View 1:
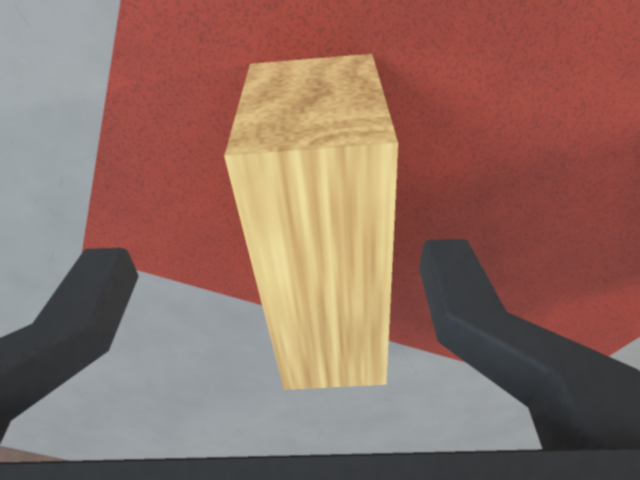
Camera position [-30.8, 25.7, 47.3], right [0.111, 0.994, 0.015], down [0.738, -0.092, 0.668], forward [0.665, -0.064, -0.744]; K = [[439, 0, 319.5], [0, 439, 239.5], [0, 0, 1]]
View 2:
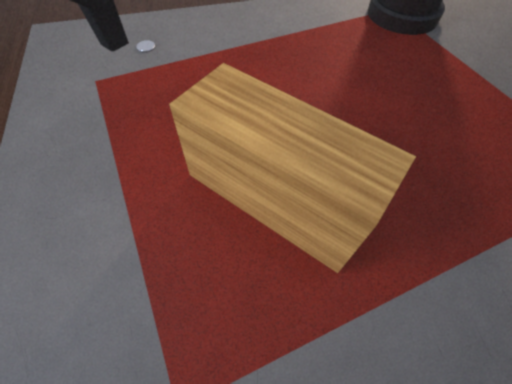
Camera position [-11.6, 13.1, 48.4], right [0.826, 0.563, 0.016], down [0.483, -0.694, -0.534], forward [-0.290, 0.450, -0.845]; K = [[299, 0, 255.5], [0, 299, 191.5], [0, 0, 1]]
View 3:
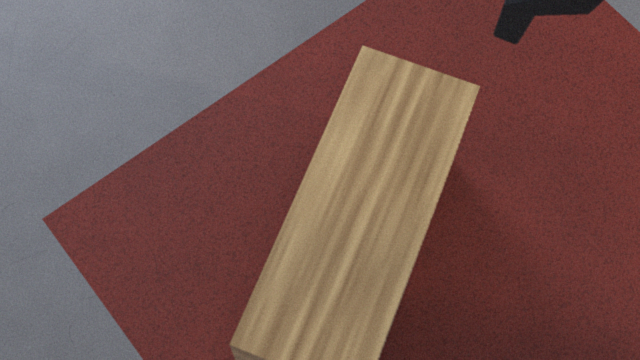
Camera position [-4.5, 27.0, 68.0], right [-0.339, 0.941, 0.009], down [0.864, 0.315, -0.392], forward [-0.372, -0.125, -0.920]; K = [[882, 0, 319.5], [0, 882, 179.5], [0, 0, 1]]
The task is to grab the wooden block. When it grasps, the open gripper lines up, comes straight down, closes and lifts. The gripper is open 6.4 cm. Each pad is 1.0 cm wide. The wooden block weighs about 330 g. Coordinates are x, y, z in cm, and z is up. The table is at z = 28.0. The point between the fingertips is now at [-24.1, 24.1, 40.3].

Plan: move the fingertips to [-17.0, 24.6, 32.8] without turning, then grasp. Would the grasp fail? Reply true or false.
false

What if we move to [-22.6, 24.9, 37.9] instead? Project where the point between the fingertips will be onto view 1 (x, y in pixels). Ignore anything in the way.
[319, 232]

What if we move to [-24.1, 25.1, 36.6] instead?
[320, 165]
